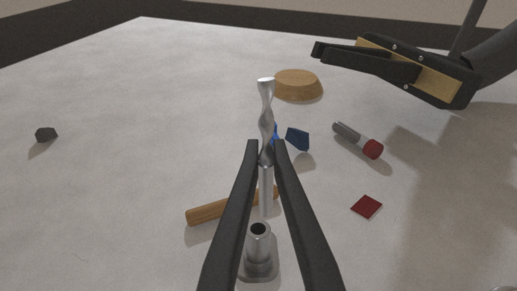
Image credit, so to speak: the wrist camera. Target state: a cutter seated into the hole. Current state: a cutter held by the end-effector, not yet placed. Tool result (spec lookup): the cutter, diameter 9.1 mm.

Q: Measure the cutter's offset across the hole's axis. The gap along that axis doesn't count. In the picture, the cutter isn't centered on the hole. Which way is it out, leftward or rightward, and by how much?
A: Rightward, 5 mm
